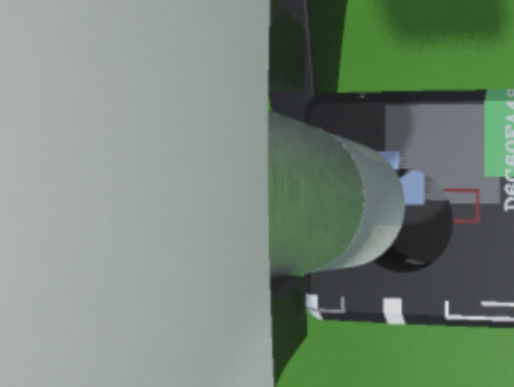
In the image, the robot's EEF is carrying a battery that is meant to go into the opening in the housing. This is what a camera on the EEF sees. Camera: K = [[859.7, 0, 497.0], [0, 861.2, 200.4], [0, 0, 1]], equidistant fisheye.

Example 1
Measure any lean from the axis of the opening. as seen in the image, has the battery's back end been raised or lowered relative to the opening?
it's been raised.
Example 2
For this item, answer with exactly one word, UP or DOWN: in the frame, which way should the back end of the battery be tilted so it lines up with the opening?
DOWN
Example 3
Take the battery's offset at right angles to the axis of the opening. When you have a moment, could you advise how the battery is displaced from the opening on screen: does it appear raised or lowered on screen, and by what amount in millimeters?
Raised, 3.9 mm
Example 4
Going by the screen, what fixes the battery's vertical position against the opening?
Bring it lower
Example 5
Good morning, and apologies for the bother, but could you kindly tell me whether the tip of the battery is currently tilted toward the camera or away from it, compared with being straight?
Away
